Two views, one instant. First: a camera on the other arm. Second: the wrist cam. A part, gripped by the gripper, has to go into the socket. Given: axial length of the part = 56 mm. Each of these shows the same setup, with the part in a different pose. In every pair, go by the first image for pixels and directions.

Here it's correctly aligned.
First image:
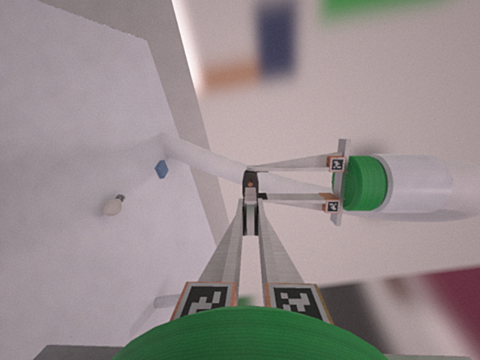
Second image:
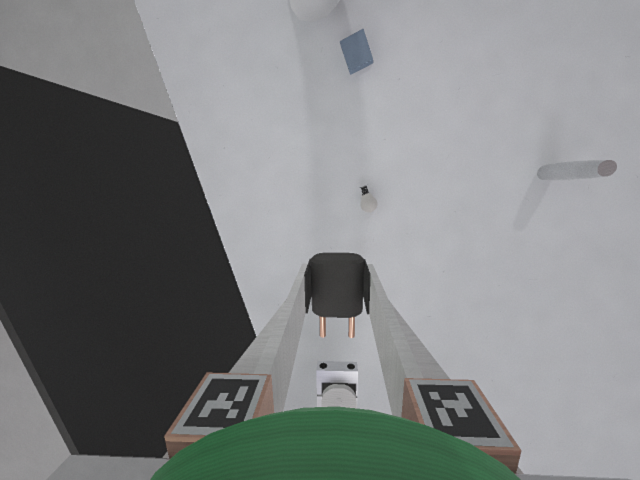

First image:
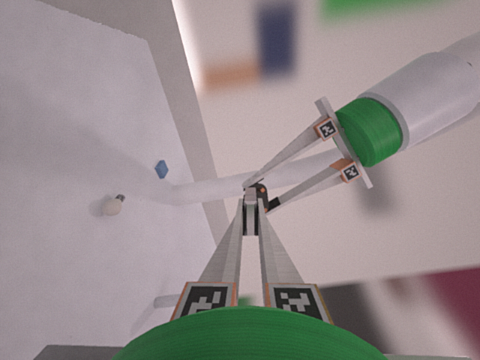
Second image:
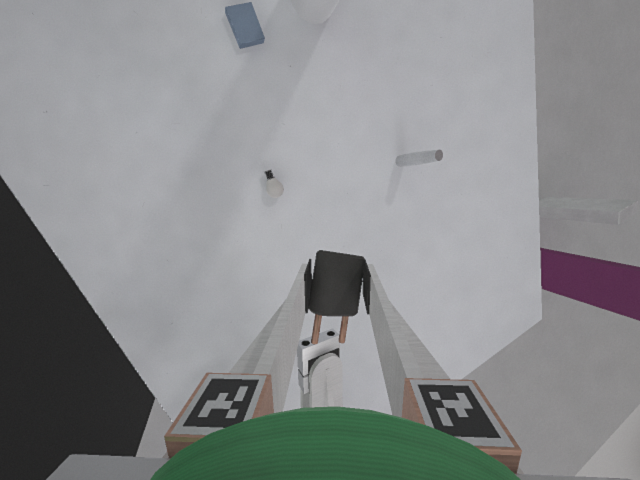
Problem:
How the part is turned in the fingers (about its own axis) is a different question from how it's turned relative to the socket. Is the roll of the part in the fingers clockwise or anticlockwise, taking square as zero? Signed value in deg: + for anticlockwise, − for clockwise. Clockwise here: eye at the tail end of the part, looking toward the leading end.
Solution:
+28.8

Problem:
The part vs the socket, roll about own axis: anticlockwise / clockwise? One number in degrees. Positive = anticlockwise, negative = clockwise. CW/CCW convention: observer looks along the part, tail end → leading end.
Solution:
-5.2

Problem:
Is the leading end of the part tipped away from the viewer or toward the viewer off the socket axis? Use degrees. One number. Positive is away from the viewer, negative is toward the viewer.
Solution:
-15.5

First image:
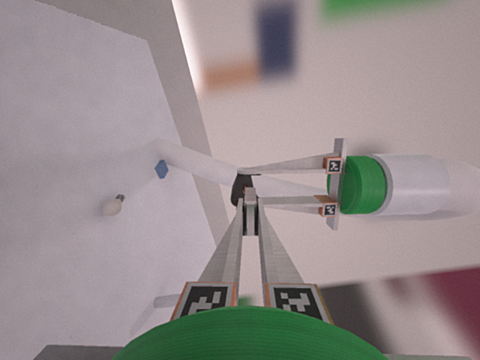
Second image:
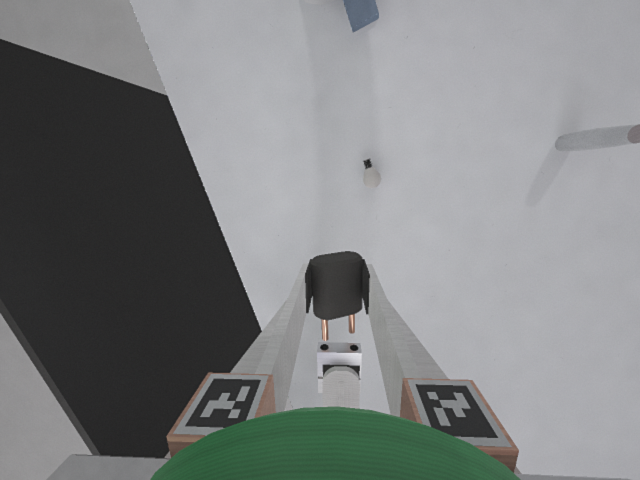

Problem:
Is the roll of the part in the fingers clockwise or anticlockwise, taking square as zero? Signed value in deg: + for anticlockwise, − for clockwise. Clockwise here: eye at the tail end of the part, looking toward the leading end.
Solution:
+21.9

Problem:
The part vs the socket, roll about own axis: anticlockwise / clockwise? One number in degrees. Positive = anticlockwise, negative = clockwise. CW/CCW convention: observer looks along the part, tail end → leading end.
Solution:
+21.9

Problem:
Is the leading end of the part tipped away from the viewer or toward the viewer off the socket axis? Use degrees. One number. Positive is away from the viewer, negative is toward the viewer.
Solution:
+1.5

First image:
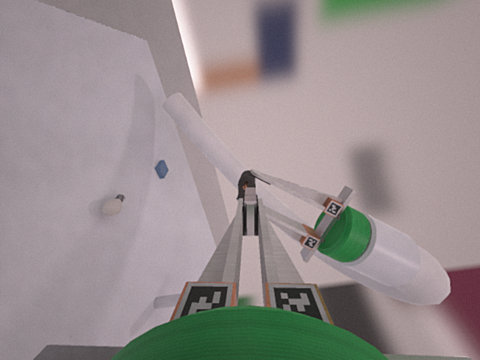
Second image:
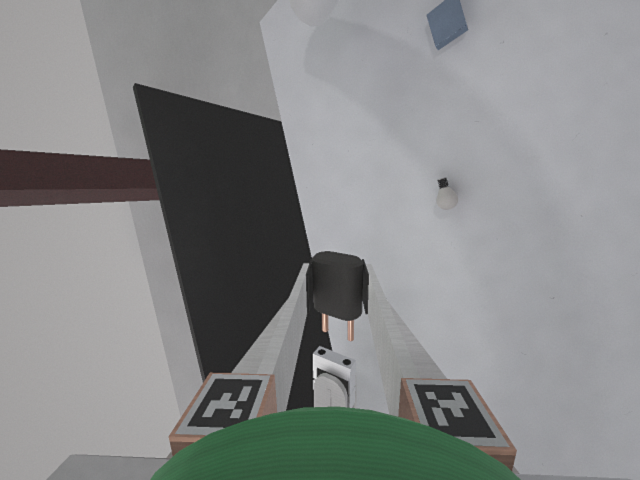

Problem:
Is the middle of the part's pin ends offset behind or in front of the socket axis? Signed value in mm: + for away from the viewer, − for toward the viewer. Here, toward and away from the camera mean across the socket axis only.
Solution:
+0.4

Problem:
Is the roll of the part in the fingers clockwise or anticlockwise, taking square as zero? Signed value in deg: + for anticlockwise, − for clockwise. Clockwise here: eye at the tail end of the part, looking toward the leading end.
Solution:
-28.2

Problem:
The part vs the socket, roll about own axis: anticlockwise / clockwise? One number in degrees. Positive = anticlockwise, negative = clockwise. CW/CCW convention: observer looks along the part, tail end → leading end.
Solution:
-0.7

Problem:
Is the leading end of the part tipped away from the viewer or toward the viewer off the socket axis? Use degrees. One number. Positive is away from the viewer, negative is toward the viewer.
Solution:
-0.5

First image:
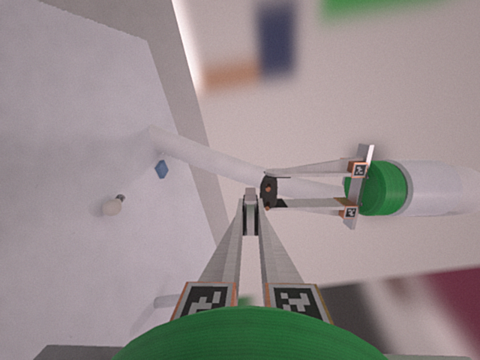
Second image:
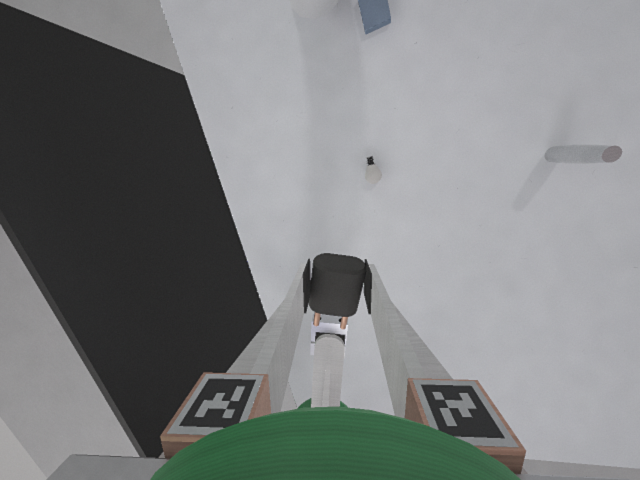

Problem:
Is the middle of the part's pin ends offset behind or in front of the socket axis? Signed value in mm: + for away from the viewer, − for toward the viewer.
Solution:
+2.4

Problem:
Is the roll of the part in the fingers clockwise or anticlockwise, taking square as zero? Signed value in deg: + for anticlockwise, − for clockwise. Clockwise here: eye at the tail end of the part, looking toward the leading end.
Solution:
-1.0

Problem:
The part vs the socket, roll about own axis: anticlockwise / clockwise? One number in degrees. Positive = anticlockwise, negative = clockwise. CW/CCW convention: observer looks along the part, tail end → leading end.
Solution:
+1.7

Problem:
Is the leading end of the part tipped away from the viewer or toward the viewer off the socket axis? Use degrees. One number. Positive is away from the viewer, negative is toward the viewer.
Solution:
-5.2
